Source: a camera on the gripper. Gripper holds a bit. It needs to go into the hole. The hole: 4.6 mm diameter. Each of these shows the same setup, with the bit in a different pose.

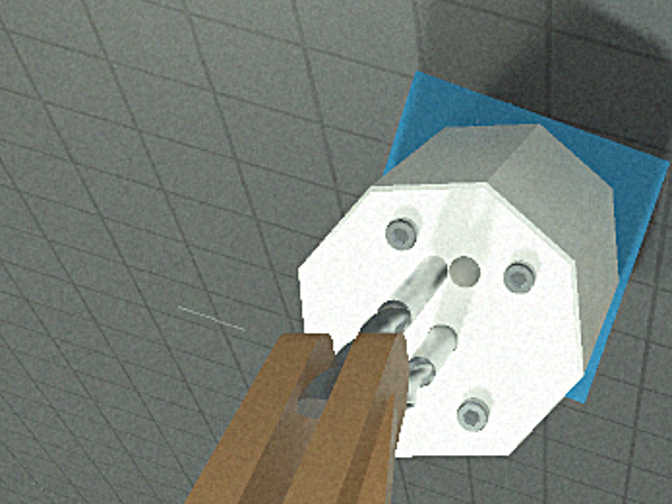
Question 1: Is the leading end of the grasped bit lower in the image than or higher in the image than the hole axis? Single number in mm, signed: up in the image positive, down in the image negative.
0.7
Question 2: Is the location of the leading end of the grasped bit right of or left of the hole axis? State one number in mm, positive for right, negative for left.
-3.9
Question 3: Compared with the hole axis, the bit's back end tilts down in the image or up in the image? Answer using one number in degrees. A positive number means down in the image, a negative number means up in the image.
-6.5
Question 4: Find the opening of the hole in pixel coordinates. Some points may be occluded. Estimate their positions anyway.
x=464, y=271
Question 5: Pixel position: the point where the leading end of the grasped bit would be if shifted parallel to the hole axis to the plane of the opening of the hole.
x=437, y=266
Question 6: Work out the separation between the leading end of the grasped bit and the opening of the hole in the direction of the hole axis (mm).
1.6 mm

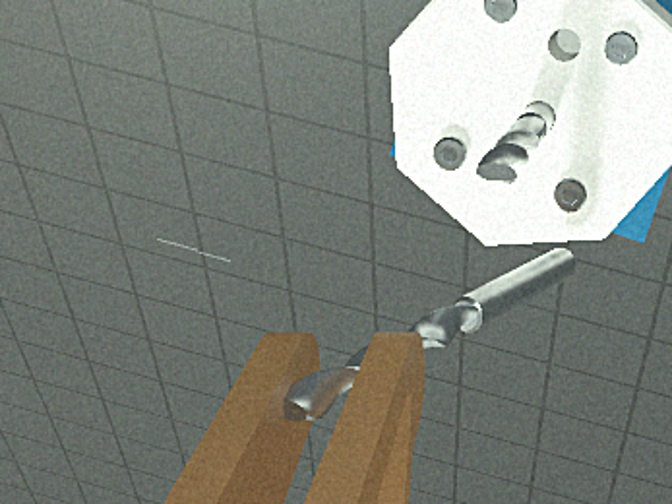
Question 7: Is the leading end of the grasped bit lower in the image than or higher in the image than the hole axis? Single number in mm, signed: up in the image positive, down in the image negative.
-29.4
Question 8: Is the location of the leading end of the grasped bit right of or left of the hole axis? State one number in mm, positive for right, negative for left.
0.1
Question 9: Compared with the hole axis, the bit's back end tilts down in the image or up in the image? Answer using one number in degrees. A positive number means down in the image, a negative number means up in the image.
0.6
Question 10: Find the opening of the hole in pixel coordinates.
x=564, y=45
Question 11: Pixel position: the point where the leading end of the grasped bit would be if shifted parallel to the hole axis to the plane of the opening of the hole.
x=565, y=254
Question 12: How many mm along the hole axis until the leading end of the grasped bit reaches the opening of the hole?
Unclear when looking along the axis: probably 0 to 15 mm. A side view would settle it.

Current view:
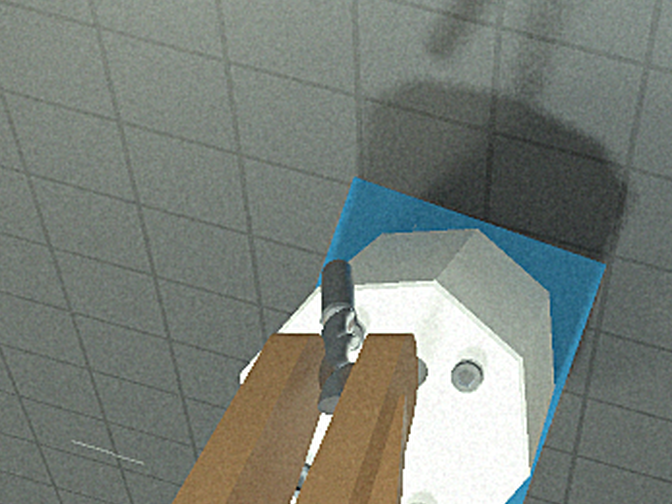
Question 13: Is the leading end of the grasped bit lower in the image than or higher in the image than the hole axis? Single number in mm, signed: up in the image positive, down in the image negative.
14.7
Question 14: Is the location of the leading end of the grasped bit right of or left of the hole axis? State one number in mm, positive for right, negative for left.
-9.4
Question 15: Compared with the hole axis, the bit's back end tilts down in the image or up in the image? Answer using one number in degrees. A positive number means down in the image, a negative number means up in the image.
-0.2
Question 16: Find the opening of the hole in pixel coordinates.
x=411, y=372
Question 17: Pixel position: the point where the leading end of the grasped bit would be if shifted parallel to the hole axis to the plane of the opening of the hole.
x=344, y=267
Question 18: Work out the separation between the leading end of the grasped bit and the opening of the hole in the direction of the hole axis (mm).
3.7 mm

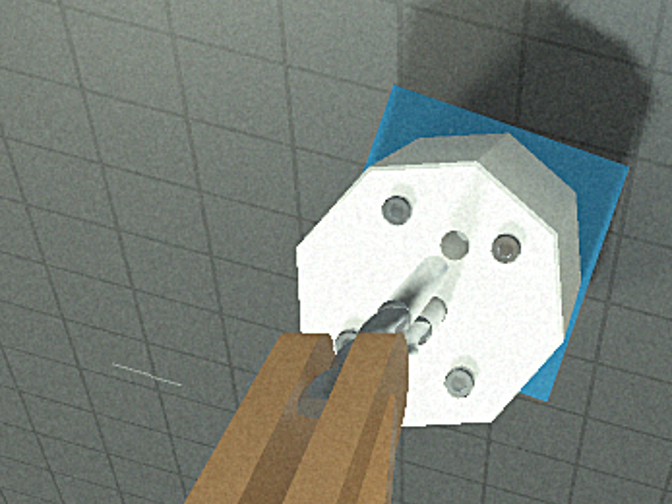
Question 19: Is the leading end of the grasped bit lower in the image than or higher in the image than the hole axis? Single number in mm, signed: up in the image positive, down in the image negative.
0.0
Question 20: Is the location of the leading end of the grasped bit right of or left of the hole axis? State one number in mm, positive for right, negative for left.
0.0
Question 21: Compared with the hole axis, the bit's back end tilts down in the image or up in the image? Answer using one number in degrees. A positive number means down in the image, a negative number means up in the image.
0.0
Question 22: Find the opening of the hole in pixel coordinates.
x=454, y=245
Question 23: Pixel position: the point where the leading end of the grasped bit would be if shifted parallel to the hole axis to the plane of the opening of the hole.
x=454, y=245
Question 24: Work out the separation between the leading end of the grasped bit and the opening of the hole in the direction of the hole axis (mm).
16.2 mm

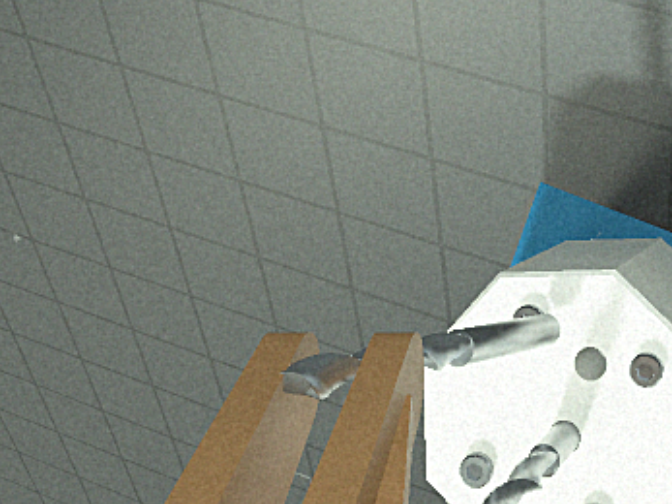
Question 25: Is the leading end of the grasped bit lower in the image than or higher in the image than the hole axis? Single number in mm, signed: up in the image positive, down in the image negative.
5.0
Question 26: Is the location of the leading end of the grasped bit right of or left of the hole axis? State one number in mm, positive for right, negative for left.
-5.4
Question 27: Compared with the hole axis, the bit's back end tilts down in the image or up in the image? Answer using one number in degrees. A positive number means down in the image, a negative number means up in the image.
-5.3
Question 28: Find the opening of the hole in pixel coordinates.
x=590, y=363
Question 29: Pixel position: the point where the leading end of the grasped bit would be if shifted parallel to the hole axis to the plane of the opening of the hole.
x=552, y=325
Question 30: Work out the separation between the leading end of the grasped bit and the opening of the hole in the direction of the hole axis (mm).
2.7 mm

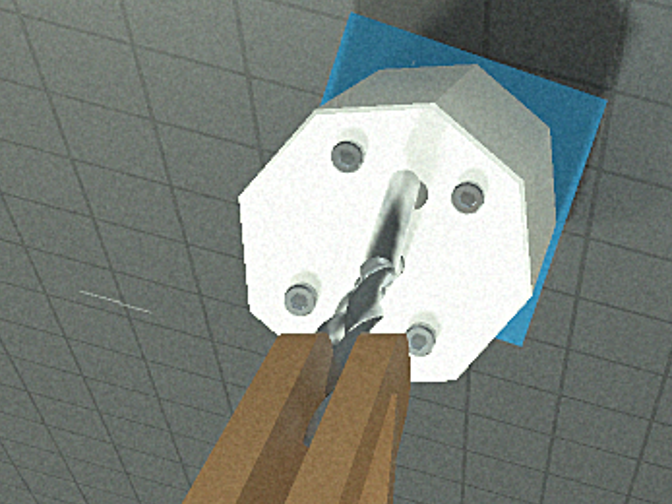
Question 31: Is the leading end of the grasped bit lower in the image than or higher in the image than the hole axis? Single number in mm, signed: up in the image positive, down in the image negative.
2.3
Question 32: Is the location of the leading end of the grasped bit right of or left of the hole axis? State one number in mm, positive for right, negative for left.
-0.4
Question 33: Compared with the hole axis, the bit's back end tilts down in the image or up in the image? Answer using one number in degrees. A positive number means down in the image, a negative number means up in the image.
12.1
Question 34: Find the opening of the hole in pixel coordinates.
x=411, y=194
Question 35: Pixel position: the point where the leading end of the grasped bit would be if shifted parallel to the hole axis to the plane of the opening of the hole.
x=408, y=177
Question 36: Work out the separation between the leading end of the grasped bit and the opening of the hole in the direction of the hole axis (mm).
2.4 mm

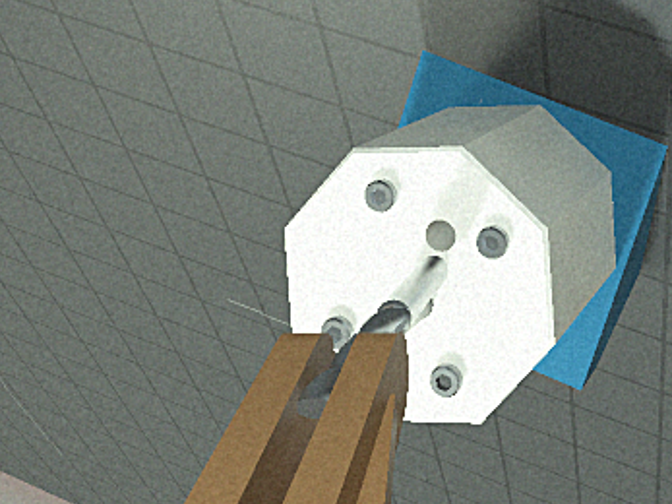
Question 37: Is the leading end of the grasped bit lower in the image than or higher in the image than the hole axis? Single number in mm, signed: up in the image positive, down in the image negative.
-4.0
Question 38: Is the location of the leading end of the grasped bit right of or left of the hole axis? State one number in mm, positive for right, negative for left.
0.3
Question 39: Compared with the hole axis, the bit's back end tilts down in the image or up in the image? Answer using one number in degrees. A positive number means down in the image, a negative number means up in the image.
-3.9
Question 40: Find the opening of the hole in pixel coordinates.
x=440, y=235
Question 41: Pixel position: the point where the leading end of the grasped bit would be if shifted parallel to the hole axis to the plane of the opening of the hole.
x=443, y=263
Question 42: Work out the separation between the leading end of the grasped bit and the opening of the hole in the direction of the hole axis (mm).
3.3 mm

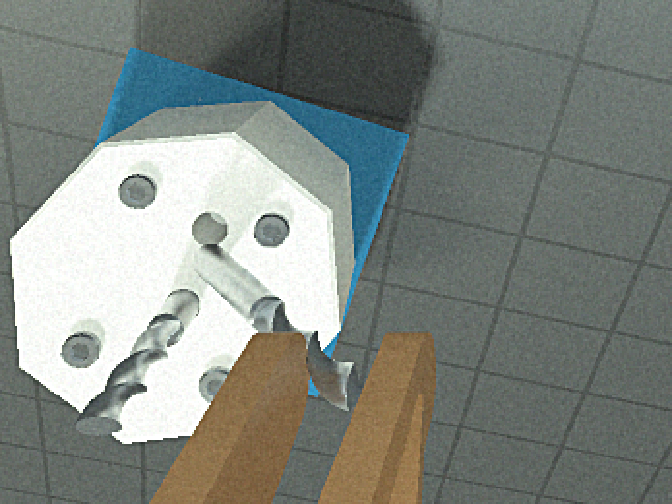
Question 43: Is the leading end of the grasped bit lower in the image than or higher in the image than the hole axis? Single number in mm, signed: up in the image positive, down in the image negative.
-3.7
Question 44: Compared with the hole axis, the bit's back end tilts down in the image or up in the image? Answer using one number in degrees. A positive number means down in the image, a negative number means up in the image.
3.3
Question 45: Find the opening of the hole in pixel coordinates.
x=209, y=229
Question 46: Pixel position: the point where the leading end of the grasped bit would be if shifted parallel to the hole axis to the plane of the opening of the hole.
x=209, y=257
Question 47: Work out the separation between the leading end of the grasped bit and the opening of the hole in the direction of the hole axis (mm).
1.1 mm
